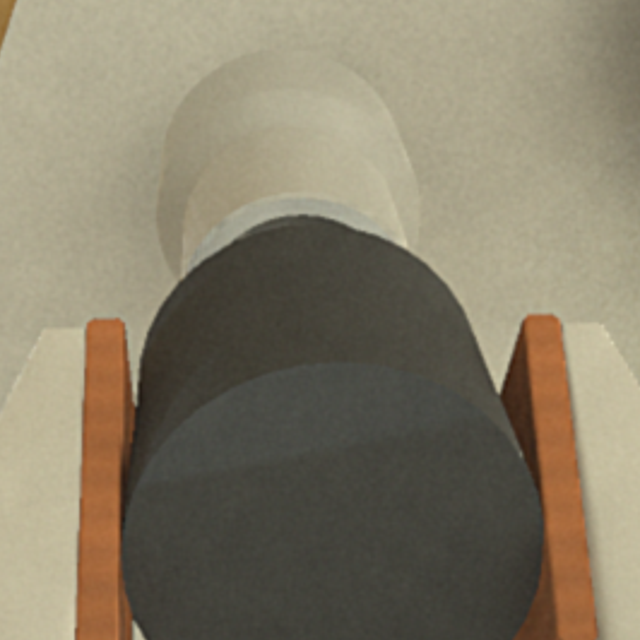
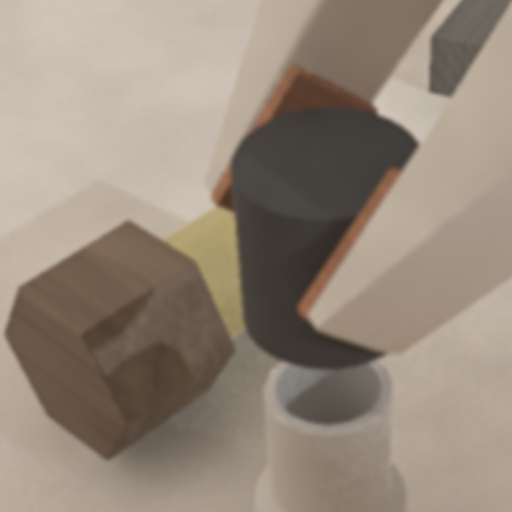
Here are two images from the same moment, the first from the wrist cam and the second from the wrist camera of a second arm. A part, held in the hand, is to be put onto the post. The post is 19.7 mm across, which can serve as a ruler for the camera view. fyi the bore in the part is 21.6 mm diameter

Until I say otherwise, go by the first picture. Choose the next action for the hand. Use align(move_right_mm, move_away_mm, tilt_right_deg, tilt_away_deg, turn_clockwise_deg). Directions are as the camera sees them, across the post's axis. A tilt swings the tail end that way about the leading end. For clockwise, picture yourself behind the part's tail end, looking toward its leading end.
align(0.1, -0.4, 0, 0, 0)
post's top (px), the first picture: (300, 308)
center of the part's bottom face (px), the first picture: (310, 385)
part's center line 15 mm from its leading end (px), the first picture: (323, 478)
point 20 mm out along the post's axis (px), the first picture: (314, 412)
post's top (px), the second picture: (328, 387)
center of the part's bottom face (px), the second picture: (329, 312)
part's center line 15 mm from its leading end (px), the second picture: (328, 225)
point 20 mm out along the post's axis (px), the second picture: (326, 282)
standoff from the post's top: 14 mm
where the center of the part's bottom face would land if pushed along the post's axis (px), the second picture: (331, 386)
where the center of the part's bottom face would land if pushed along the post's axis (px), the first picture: (300, 313)
